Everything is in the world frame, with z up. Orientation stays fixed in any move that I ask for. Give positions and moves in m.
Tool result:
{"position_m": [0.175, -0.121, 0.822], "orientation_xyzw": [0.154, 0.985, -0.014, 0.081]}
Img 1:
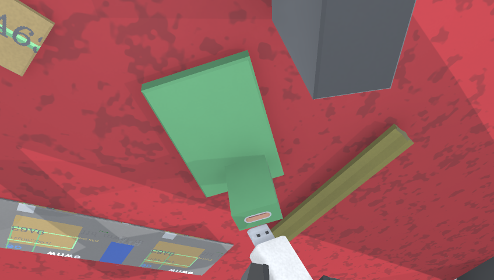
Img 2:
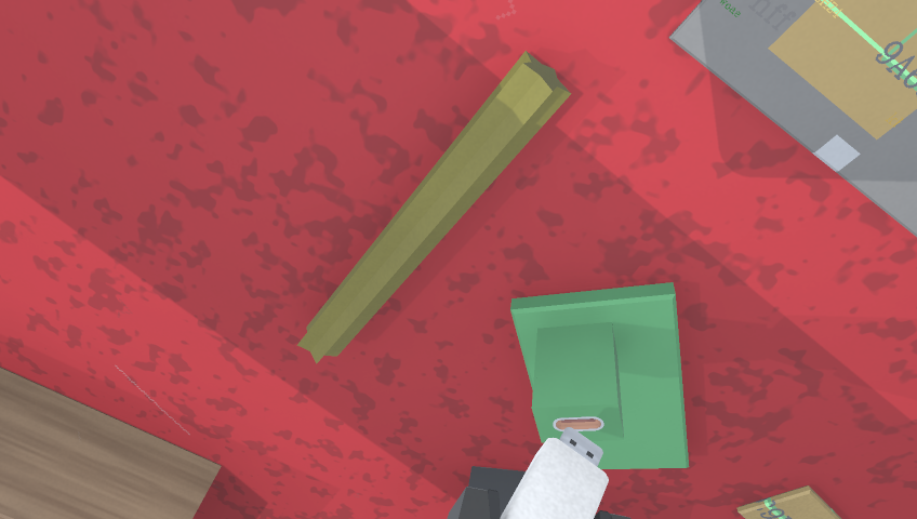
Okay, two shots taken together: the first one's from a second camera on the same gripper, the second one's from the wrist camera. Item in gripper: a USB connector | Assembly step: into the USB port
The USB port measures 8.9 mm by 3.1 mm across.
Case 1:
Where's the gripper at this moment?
[0.175, -0.121, 0.822]
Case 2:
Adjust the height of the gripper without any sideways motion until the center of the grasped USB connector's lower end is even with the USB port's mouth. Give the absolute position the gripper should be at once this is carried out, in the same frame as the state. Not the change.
[0.175, -0.121, 0.818]
